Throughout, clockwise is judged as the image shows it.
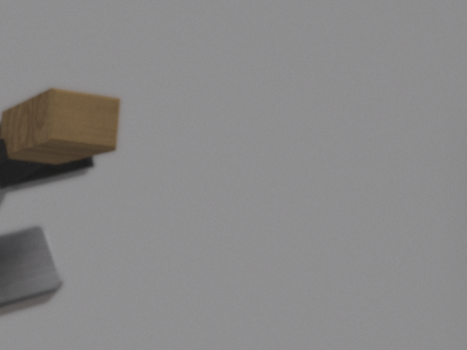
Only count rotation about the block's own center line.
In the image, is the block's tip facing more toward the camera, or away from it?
Toward
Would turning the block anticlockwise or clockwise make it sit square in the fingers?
Anticlockwise
